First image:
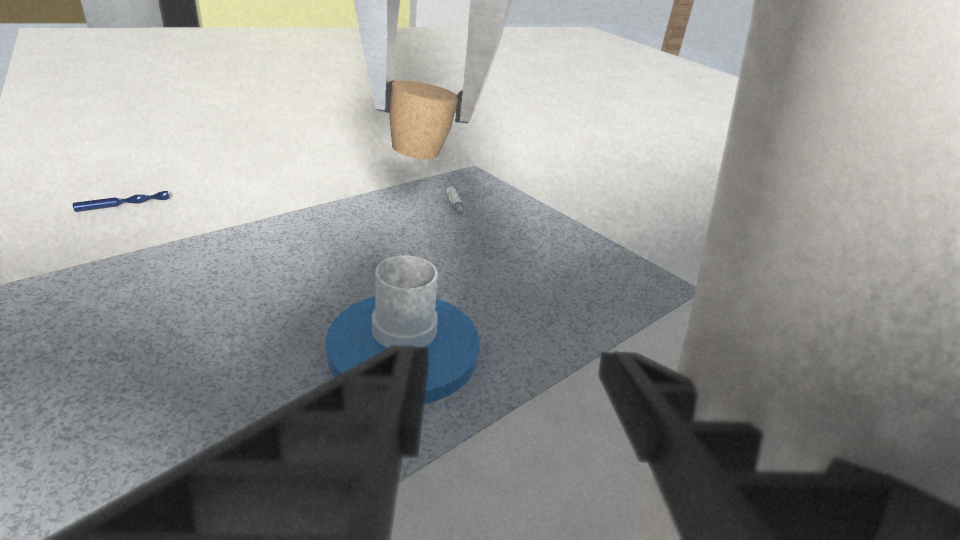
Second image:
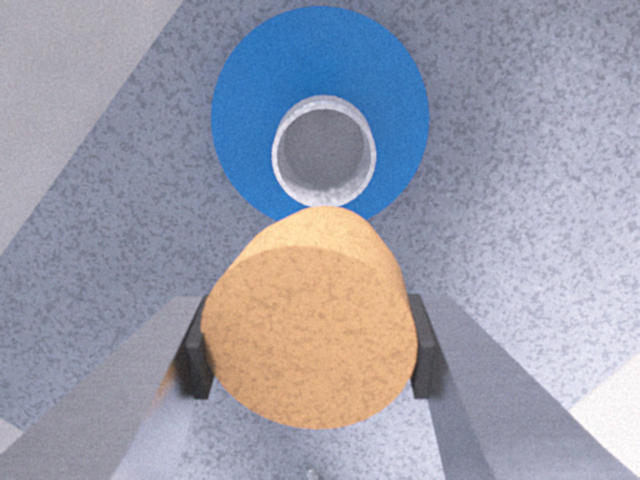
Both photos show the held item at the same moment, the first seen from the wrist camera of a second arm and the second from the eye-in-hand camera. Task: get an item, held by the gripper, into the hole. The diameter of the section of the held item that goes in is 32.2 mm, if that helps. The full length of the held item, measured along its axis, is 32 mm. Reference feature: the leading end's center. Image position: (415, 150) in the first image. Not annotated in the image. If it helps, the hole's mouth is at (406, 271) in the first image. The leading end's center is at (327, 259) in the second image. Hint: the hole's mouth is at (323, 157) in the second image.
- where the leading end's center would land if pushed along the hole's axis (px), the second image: (325, 192)

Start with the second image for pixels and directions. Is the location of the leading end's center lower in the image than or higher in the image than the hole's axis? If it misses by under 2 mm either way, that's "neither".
lower
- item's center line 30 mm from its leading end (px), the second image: (308, 338)
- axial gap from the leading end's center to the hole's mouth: 69.4 mm
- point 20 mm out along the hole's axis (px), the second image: (324, 166)

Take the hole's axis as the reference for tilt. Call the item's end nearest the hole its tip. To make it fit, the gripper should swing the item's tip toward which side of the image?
Left

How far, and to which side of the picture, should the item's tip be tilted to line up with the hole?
6° to the left
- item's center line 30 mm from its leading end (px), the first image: (425, 93)

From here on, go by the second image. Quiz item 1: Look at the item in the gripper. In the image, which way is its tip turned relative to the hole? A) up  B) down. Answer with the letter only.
A

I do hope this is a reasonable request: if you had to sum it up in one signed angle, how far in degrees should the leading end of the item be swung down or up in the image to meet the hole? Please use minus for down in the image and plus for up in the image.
-5°
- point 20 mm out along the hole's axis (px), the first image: (407, 242)
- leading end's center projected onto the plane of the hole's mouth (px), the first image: (410, 260)
